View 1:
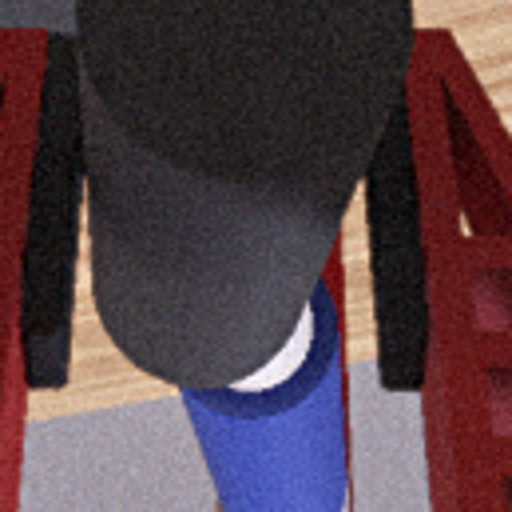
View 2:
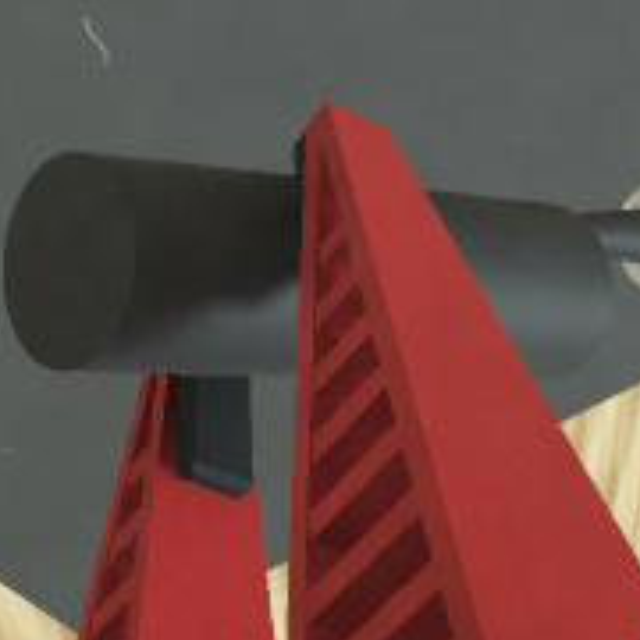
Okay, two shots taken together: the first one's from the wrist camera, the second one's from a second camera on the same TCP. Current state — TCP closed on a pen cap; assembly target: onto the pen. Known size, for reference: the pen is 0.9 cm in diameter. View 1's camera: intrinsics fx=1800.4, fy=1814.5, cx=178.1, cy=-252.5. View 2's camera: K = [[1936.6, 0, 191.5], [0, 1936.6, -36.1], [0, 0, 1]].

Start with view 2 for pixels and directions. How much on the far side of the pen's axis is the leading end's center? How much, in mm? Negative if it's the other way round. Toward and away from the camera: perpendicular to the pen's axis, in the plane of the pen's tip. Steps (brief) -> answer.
View 2: leading end at [544, 291], pen at [562, 232]
View 1: leading end at [199, 275], pen at [227, 217]
Let g be the gap along the axis, d the offset away from view 2's camera, and s the offset downward in view 2
s ≈ 4.3 mm
In view 2 it looks 1.1 mm out along the axis: 0.73 g + 0.69 d - 0.01 s = 1.1
In view 1 it looks -2.2 mm across the axis (right is positive): -0.63 d - 0.78 s = -2.2
Solving: g = 3.3 mm, d = -1.8 mm
=> -1.8

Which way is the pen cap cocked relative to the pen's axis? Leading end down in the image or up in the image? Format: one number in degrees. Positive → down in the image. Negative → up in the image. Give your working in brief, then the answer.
Leading end at [544, 291]
30 mm back along its center line: [228, 270]
If it were straight, that would be at [189, 281]
The difference has a component of 12.7 px up in the image
At about 16.31 px/mm, that's 12.7 / 16.31 = 0.8 mm
Its rear end leans asin(0.8 / 30) = 2° that way, so its leading end points down in the image
=> 2

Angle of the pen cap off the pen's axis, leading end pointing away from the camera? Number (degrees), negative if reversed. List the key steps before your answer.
If it were straight, the pen cap would be seen about 47° from end-on
It's seen about 39° from end-on
Its rear end leans 47 - 39 = 8° closer to the camera, so its leading end points farther from the camera
=> 8
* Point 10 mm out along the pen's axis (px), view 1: [215, 160]
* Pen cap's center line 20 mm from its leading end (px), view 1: [216, 179]
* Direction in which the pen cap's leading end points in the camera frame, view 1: [-0.03, 0.48, 0.88]
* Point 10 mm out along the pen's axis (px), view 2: [457, 226]
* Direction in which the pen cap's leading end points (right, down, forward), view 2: [0.76, 0.15, 0.63]
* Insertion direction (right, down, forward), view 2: [0.84, 0.11, 0.53]
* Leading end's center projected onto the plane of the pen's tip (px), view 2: [577, 292]
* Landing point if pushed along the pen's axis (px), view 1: [203, 291]

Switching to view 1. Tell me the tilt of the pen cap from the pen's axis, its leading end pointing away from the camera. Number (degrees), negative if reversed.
5

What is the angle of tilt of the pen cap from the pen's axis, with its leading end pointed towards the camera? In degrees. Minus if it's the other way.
-5
